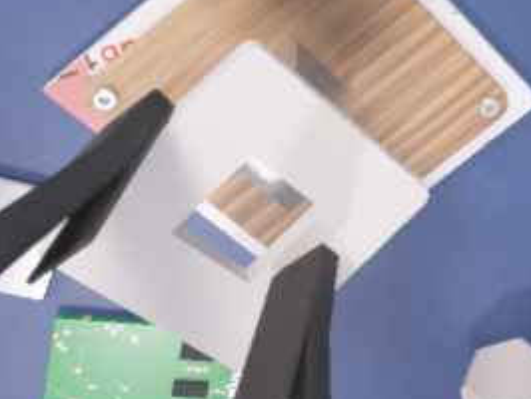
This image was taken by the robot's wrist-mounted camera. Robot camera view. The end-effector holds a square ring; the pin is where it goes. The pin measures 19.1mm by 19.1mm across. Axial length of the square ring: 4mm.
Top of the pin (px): (290, 160)
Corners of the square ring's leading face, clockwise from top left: (32, 237), (251, 33), (426, 183), (243, 361)
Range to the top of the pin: 18.5 cm
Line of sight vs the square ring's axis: 36 deg
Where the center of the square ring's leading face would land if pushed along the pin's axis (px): (251, 178)
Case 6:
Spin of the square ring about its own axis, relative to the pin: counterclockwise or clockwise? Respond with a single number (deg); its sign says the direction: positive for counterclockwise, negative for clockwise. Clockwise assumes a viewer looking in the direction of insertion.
0
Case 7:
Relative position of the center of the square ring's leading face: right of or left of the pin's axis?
Left
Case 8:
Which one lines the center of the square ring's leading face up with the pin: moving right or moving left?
Right
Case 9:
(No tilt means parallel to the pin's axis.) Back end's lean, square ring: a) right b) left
a
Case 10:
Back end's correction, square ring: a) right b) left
b
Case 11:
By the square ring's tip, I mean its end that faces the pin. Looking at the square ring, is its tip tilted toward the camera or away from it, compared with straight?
away
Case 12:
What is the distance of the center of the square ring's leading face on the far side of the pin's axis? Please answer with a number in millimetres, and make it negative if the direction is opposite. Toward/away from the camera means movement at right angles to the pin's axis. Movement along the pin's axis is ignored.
4.9
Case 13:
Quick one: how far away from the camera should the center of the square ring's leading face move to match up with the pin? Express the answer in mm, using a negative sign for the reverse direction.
-4.9
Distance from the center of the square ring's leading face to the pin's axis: 9.3 mm
